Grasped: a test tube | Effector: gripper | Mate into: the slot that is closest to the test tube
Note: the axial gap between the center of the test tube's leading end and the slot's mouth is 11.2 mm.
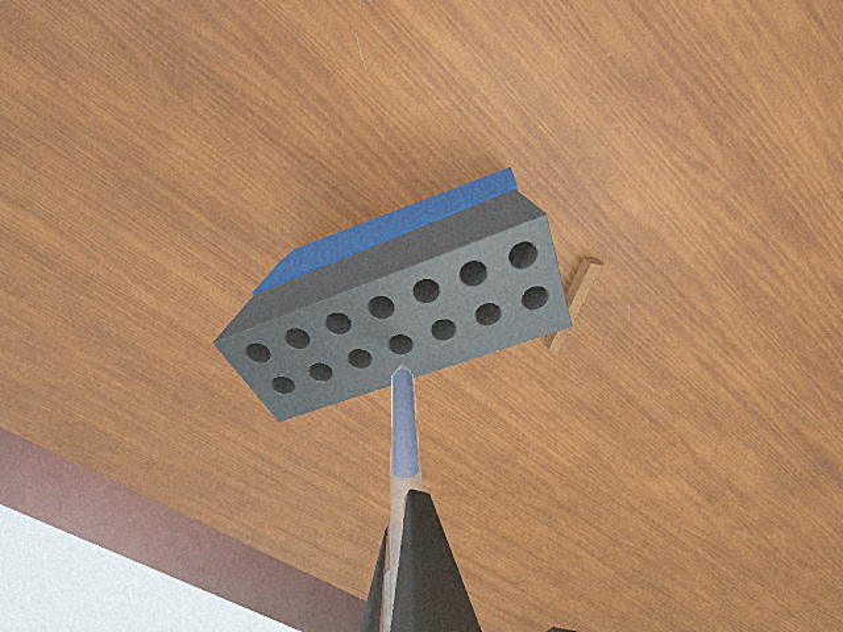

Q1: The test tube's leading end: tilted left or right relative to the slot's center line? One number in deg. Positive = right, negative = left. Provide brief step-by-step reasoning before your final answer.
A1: Leading end at [402, 366]
50 mm back along its center line: [405, 456]
If it were straight, that would be at [397, 458]
The difference has a component of 7.8 px right
At about 3.0 px/mm, that's 7.8 / 3.0 = 2.6 mm
Its tail end leans asin(2.6 / 50) = 3° that way, so its leading end points left
Final answer: -3
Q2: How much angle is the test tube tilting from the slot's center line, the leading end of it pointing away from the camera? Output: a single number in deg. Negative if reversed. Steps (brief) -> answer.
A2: If it were straight, the test tube would be seen about 38° from end-on
It's seen about 37° from end-on
Its tail end leans 38 - 37 = 1° toward the camera, so its leading end points away from the camera
Final answer: 1
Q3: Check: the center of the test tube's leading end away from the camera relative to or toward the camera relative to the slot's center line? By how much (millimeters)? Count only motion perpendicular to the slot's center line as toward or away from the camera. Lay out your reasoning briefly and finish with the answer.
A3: Leading end at [402, 366], slot at [400, 345]
Gap along the axis ≈ 11.2 mm
Pushed straight in, it lands at [403, 351]
Its miss has a component of 6.2 px away from the camera
Scale that way ≈ 1.72 px/mm
Offset = 6.2 / 1.72 = 3.6 mm
Final answer: Away, 3.6 mm
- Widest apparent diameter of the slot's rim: 25 px
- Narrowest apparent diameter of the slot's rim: 20 px
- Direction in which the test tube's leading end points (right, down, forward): [-0.07, -0.49, 0.87]
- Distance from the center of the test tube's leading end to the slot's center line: 3.8 mm
